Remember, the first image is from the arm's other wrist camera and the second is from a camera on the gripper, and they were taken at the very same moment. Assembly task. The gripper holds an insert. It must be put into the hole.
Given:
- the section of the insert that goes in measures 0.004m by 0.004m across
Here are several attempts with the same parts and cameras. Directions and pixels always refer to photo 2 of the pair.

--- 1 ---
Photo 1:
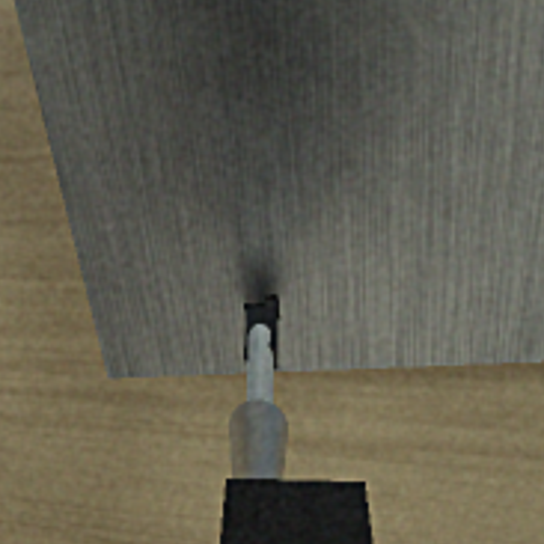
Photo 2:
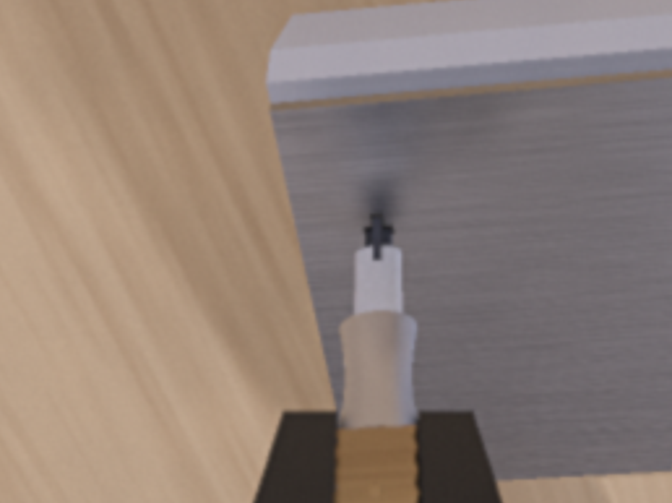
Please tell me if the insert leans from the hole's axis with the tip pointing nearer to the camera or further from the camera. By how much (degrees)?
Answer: 0.0°
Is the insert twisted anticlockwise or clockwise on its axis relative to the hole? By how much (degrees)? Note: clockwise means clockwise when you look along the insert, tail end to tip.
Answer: 0.0°

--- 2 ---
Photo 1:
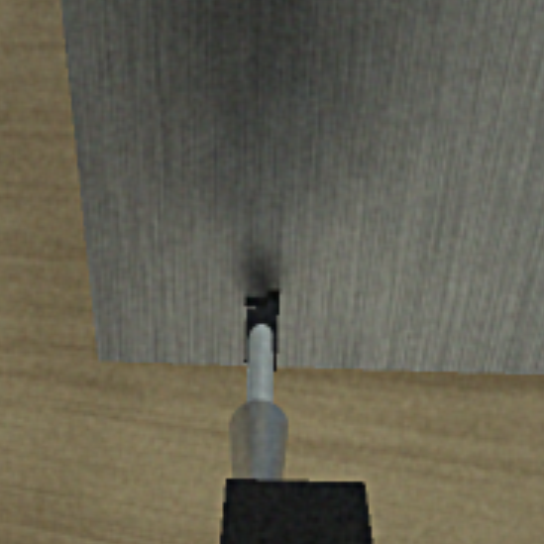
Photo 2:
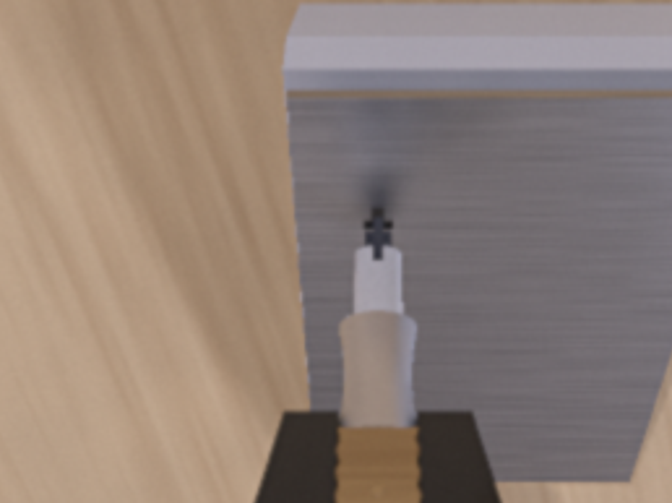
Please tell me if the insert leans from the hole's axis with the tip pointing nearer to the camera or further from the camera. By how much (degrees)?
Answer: 0.0°
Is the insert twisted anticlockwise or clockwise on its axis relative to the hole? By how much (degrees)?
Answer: 0.0°

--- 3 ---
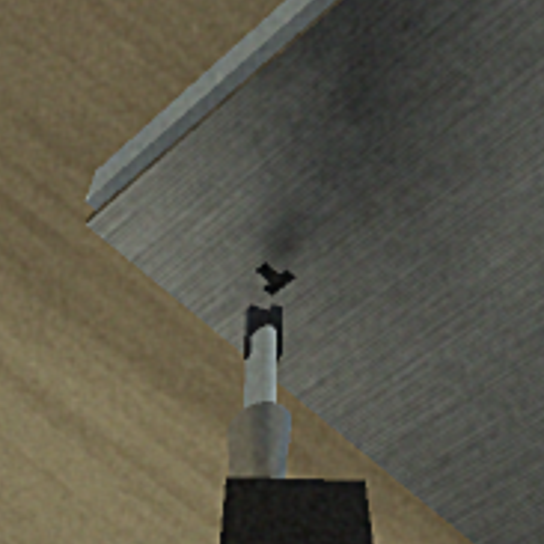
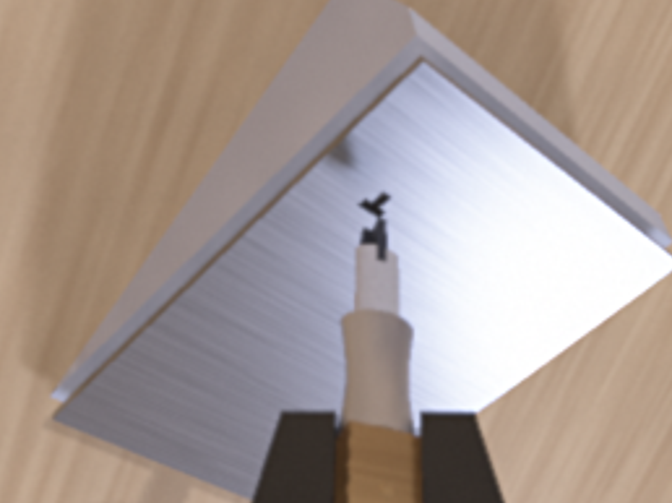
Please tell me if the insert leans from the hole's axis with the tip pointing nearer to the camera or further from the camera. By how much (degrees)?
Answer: Nearer, 1.7°
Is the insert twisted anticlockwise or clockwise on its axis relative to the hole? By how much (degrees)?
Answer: Anticlockwise, 22.7°

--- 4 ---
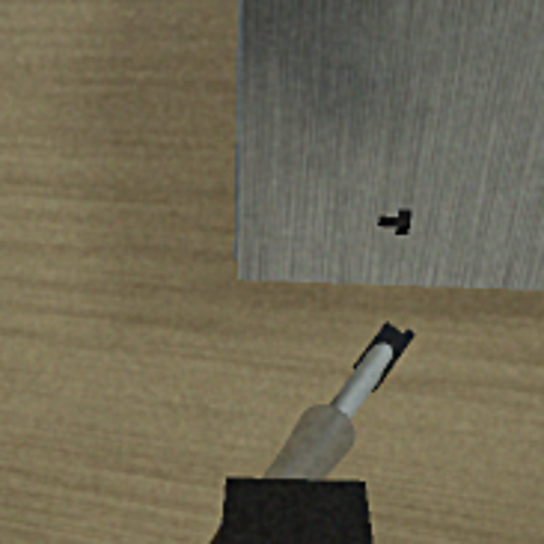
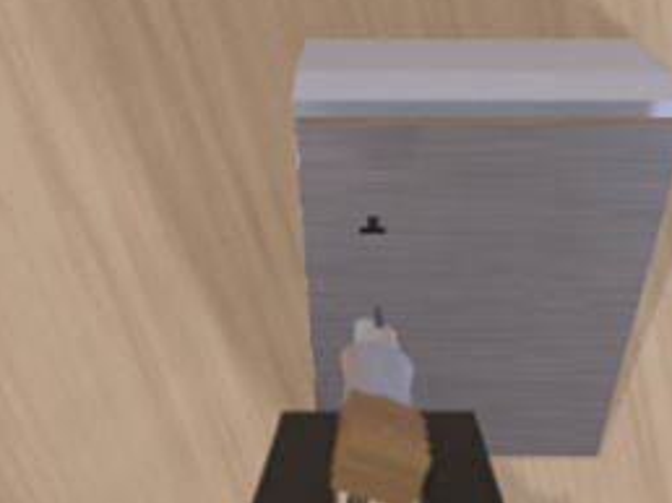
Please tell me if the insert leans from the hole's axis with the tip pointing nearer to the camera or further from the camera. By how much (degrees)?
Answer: Further, 29.2°
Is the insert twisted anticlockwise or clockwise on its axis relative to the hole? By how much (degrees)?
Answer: Clockwise, 18.7°

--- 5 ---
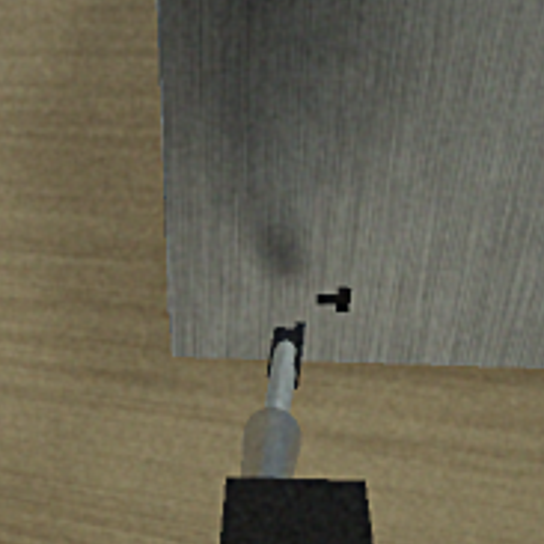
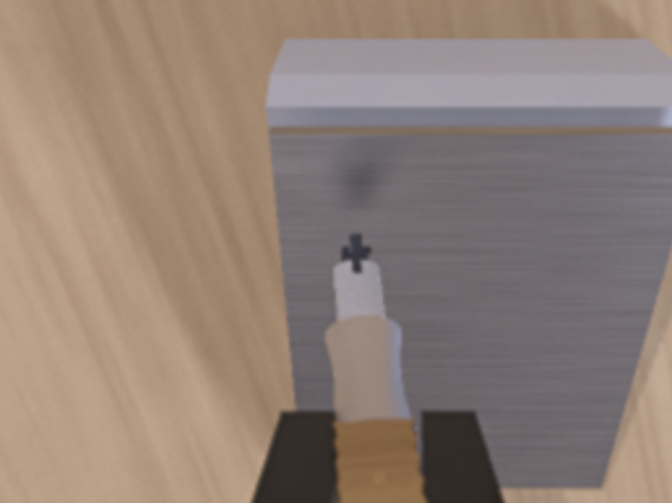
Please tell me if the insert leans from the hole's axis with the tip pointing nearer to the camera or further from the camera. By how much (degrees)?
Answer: Further, 6.4°
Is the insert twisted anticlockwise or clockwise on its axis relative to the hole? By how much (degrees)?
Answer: 0.0°
